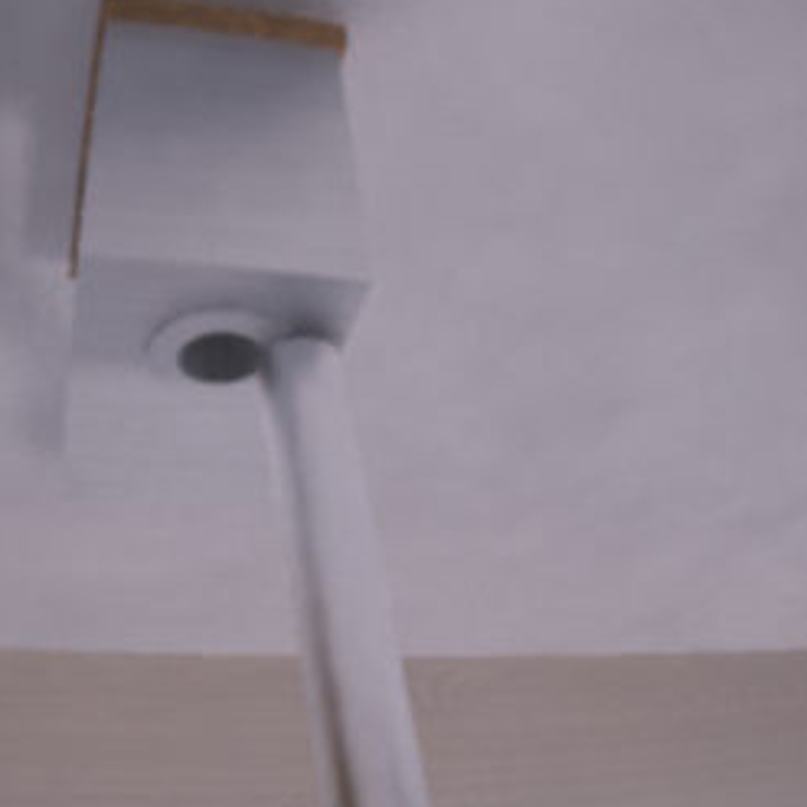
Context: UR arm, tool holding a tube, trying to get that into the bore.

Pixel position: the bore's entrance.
[220, 358]
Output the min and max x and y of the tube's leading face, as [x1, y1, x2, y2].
[256, 338, 338, 388]
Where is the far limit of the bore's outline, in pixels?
[223, 384]
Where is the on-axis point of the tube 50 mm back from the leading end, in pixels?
[357, 701]
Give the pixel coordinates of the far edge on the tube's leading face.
[297, 388]
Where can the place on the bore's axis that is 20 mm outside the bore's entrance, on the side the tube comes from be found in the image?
[225, 482]
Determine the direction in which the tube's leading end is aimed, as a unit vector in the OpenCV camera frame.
[-0.18, -0.88, 0.45]
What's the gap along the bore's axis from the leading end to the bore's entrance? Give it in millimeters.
0.5 mm
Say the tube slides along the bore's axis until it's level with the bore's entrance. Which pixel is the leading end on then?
[297, 361]
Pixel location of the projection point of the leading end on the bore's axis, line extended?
[221, 362]
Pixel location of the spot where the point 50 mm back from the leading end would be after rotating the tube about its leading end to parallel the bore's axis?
[330, 705]
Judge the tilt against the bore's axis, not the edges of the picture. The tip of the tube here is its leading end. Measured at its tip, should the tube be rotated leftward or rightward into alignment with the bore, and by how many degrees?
Rightward, 4°
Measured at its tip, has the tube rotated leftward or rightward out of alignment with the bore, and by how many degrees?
Leftward, 4°
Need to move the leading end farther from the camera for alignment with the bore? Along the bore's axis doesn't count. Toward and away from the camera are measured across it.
No
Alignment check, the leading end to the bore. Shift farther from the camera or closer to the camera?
Closer
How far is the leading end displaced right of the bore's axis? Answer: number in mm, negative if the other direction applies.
10.8
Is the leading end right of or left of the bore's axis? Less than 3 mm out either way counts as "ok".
Right
